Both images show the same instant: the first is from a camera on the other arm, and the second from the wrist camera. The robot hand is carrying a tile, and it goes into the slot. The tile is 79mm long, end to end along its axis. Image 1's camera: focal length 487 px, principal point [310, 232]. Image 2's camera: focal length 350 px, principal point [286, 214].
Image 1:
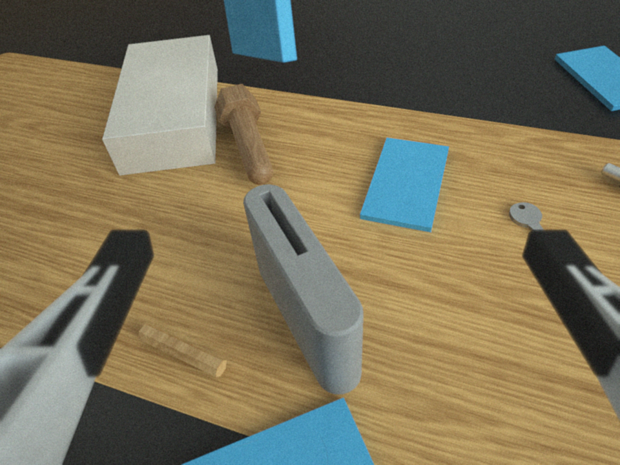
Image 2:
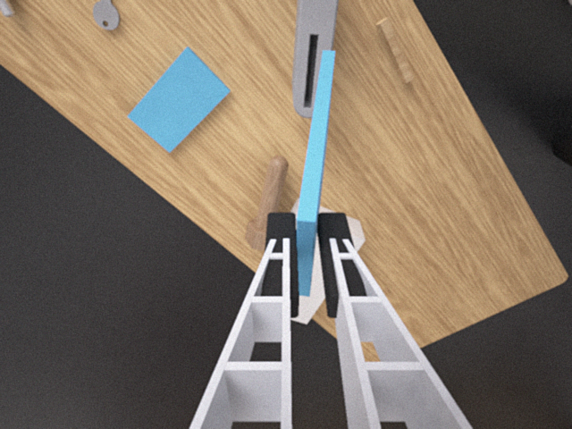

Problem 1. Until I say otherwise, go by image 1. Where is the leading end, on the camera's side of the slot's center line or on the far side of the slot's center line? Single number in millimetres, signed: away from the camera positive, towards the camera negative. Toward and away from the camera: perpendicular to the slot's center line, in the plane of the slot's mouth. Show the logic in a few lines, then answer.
Image 1: leading end at [261, 56], slot at [282, 221]
Image 2: leading end at [325, 101], slot at [310, 73]
Let g be the gap along the axis, d the offset away from image 1's camera, and s the offset to the right in image 1
s ≈ 1.7 mm
In image 1 it looks 55.2 mm out along the axis: 0.69 g + 0.73 d = 55.2
In image 2 it looks 2.7 mm across the axis (right is positive): -0.64 d - 0.77 s = 2.7
Solving: g = 86.6 mm, d = -6.3 mm
Final answer: -6.3
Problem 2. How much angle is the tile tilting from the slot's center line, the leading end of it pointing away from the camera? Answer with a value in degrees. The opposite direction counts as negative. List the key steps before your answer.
If it were straight, the tile would be seen about 62° from end-on
It's seen about 83° from end-on
Its rear end leans 83 - 62 = 21° away from the camera, so its leading end points towards the camera
Final answer: -21
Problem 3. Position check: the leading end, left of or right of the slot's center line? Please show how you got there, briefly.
Leading end at [261, 56], slot at [282, 221]
Gap along the axis ≈ 87.2 mm
Pushed straight in, it lands at [287, 230]
Its miss has a component of 3.7 px right
Scale that way ≈ 2.13 px/mm
Offset = 3.7 / 2.13 = 1.7 mm
Final answer: right
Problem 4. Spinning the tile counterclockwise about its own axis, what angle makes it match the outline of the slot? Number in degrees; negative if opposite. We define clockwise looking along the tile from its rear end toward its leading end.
-4
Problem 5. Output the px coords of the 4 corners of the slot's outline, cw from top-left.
[259, 194], [268, 191], [307, 250], [297, 255]
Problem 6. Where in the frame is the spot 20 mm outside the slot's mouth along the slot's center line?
[277, 190]
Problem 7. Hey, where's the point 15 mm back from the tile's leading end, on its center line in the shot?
[254, 7]
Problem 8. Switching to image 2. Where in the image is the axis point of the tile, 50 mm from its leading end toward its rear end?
[313, 190]
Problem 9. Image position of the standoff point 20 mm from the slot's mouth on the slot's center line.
[312, 80]
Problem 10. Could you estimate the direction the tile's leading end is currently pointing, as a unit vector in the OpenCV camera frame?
[0.14, -0.80, 0.59]
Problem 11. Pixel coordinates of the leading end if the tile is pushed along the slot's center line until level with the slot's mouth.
[312, 62]
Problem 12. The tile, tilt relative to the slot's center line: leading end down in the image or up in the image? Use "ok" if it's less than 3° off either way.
up
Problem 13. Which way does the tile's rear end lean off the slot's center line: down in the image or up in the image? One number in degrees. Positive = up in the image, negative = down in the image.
-20
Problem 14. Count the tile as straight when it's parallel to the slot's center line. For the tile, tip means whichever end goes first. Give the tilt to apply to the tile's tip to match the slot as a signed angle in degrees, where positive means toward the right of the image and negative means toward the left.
-8°
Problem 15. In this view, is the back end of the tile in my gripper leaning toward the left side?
Yes
